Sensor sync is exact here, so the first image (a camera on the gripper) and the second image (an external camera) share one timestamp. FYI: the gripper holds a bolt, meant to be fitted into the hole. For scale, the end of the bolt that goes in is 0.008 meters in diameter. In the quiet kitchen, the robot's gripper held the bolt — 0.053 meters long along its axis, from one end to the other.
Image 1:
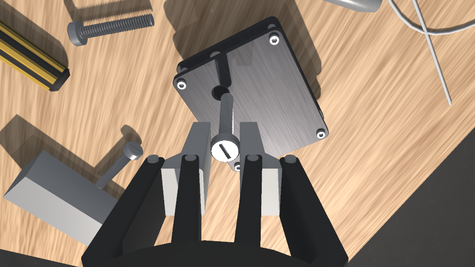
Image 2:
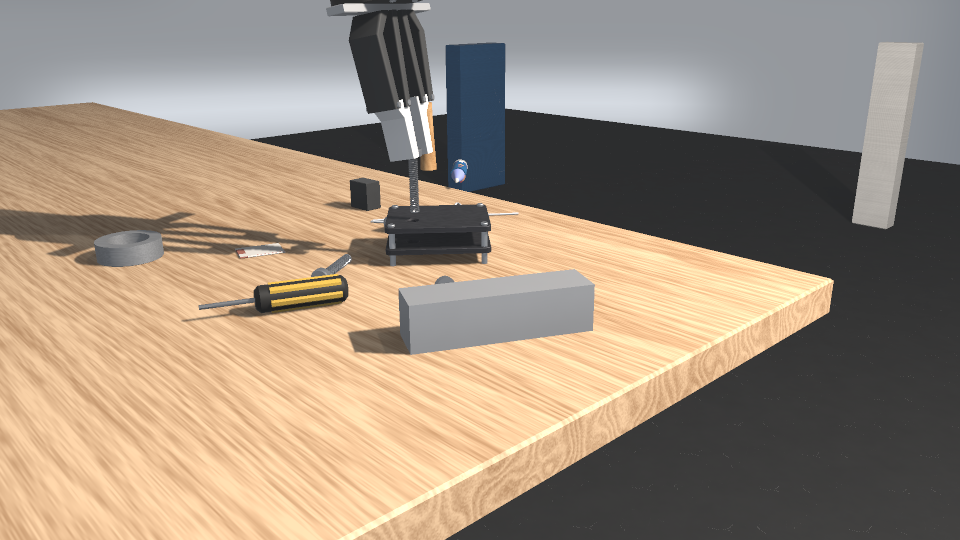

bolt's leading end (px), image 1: (227, 98)
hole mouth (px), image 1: (220, 93)
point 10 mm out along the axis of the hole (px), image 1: (220, 101)
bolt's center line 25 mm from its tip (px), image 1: (226, 120)
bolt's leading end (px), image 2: (414, 211)
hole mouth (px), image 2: (412, 220)
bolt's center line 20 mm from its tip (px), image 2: (413, 188)
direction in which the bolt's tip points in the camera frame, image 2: [0.01, 0.95, 0.32]
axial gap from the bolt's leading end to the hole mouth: 0.0064 m
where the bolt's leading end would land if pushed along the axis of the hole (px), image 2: (415, 219)
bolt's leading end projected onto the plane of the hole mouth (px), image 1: (227, 93)
